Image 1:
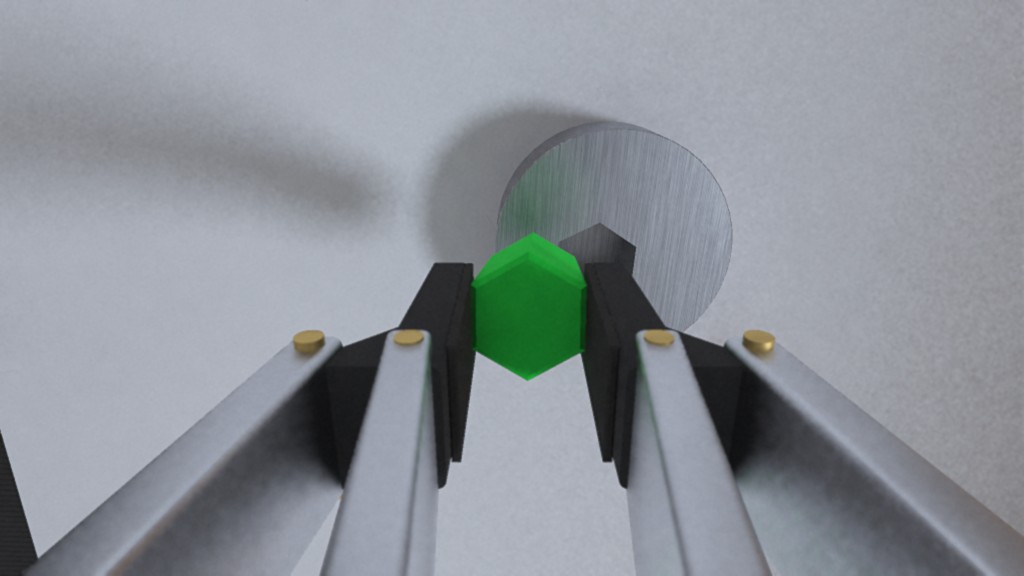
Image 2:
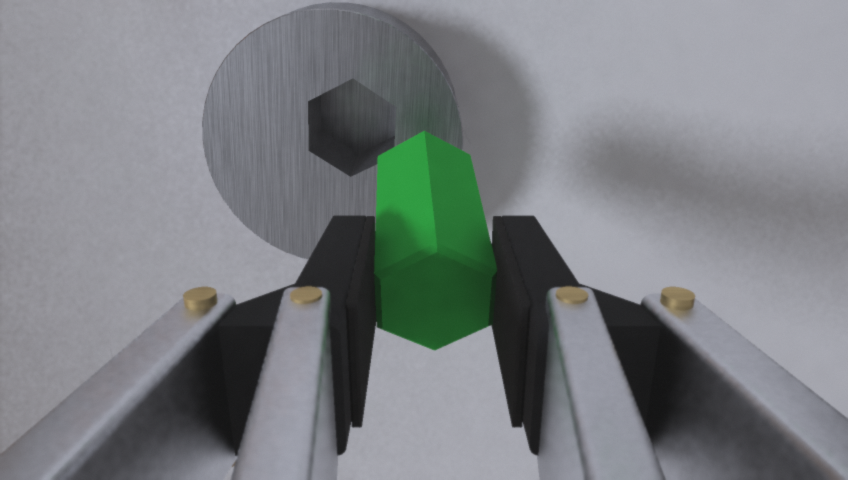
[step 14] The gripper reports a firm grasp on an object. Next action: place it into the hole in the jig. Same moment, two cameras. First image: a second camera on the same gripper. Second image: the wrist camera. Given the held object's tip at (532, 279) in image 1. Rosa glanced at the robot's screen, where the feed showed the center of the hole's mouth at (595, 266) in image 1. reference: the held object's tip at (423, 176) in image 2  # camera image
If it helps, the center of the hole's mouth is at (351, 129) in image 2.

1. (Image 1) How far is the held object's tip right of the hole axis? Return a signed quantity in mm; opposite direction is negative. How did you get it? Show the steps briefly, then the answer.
Tip at (532, 279), hole at (595, 266)
Gap along the axis ≈ 29.7 mm
Pushed straight in, it lands at (530, 250)
Its miss has a component of 58.8 px left
Scale that way ≈ 2.98 px/mm
Offset = 58.8 / 2.98 = 19.7 mm
=> -19.7
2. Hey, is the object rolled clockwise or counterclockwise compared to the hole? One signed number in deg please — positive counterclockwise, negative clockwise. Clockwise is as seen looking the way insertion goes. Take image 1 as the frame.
4
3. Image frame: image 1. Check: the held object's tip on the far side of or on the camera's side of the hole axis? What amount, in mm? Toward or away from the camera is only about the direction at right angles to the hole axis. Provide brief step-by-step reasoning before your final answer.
Image 1: tip at (532, 279), hole at (595, 266)
Image 2: tip at (423, 176), hole at (351, 129)
Let g be the gap along the axis, d the offset away from image 1's camera, and s the offset to the right in image 1
s ≈ -19.8 mm
In image 1 it looks -3.0 mm out along the axis: 0.33 g + 0.93 d + 0.14 s = -3.0
In image 2 it looks 3.8 mm out along the axis: 0.26 g - 0.75 d + 0.61 s = 3.8
Solving: g = 29.8 mm, d = -10.8 mm
=> 10.8 mm to the camera's side
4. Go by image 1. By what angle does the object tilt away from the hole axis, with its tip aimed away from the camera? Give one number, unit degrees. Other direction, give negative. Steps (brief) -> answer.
If it were straight, the object would be seen about 19° from end-on
It's seen about 9° from end-on
Its tail end leans 19 - 9 = 10° towards the camera, so its tip points away from the camera
=> 10
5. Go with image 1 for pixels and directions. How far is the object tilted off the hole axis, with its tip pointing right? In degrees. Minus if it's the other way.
0
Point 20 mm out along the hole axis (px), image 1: (602, 285)
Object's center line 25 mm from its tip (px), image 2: (428, 228)
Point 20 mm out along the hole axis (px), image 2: (344, 146)
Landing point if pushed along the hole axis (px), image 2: (423, 146)
